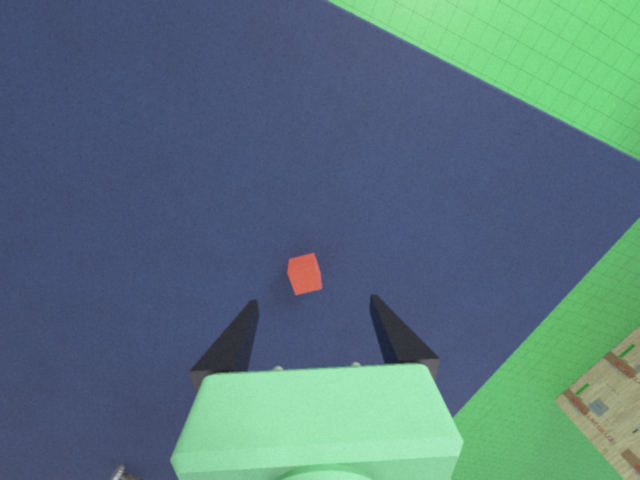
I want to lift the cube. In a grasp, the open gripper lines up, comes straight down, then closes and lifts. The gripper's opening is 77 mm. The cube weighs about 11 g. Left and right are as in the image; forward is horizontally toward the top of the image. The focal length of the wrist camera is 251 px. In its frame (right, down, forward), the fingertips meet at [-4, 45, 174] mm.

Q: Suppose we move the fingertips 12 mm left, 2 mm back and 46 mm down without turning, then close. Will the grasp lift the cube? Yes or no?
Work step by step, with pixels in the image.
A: Open fingertips: [254, 274] and [344, 270]
Their height above the table: 16 mm
Way in: clear.
The fingers overlap it by 7 mm from their tips.
Width at the pads: 25 mm
Once gripped, the pads press on it head-on.
Weight: about 11 g
Center of mass: [305, 273], 5 mm horizontally from the middle of where it's gripped
The pads can hold that.
Answer: Yes
